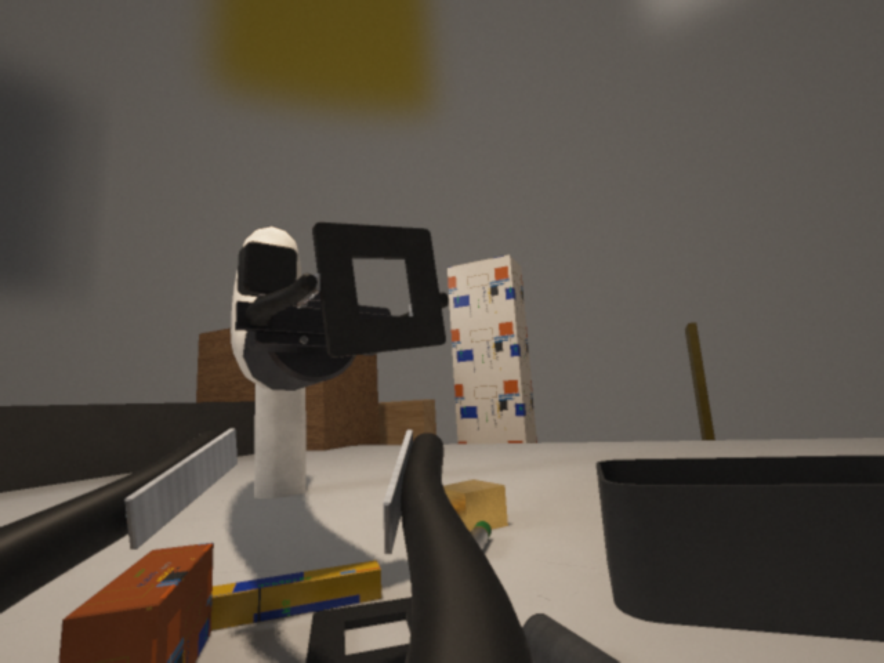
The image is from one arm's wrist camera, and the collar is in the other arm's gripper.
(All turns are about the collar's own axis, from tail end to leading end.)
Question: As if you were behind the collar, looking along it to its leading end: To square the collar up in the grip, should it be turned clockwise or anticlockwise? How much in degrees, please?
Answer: Anticlockwise, 8°
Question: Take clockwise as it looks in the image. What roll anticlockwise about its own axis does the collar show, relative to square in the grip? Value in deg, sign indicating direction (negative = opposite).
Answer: 8
